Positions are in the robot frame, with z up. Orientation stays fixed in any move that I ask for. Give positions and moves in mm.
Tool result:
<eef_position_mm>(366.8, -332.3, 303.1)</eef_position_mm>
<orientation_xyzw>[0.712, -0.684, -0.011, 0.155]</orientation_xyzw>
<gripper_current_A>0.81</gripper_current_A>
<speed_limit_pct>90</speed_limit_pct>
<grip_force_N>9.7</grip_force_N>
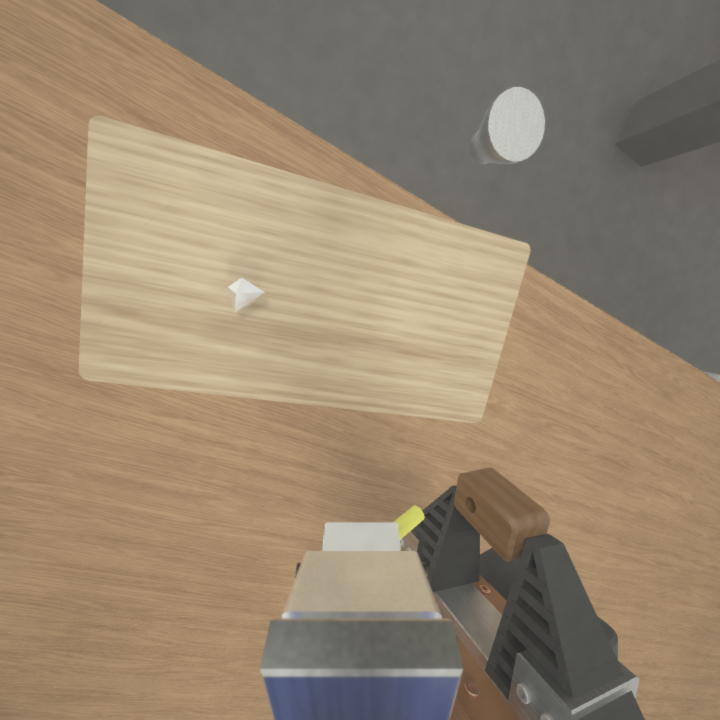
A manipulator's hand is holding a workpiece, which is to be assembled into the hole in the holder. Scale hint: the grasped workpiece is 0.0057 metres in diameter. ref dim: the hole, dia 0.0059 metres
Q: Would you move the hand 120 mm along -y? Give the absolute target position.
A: (366.8, -452.3, 303.1)
